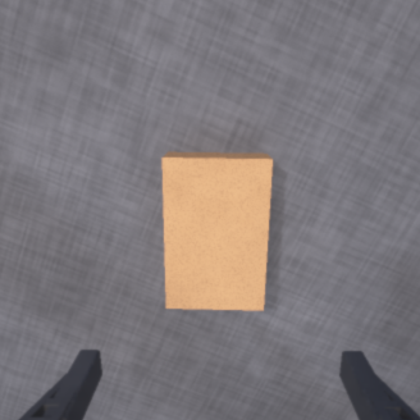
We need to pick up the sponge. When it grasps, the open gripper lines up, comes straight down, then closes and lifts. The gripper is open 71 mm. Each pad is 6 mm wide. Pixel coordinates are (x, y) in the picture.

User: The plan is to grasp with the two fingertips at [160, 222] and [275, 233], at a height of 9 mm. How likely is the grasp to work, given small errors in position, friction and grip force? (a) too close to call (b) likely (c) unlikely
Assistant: b
